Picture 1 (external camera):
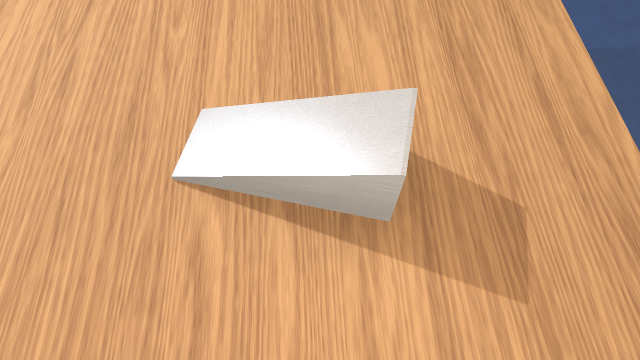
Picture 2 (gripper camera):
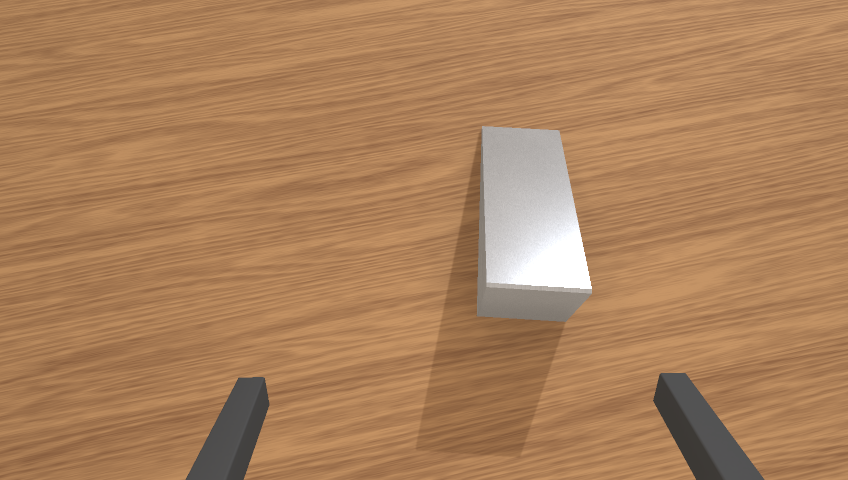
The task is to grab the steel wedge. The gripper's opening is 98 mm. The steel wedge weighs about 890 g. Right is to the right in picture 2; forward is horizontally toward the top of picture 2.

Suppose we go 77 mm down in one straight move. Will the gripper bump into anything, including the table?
No.
